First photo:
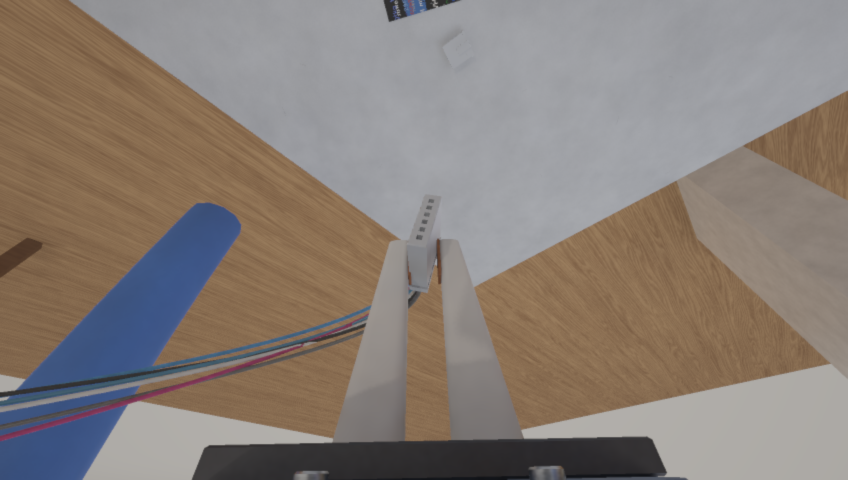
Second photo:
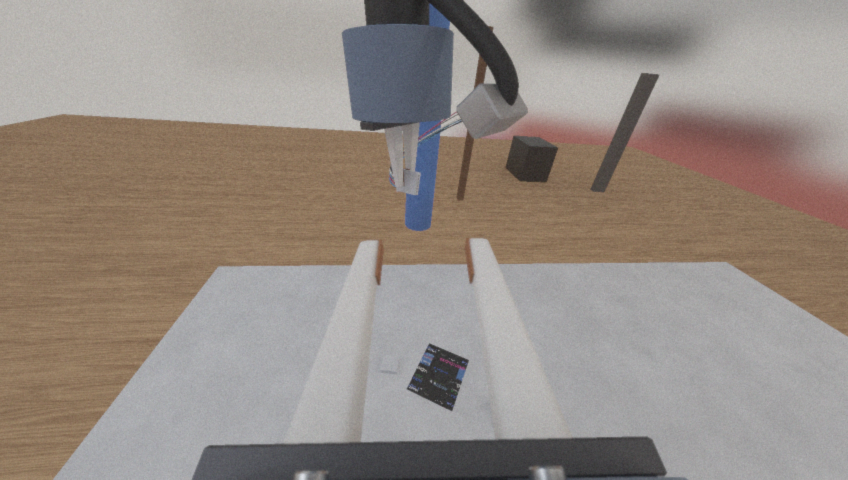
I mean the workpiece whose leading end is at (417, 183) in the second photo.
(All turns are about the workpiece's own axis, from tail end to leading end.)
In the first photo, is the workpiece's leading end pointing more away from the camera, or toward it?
toward
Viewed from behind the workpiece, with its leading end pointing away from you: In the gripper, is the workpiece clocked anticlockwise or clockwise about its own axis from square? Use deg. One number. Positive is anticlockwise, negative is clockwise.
14
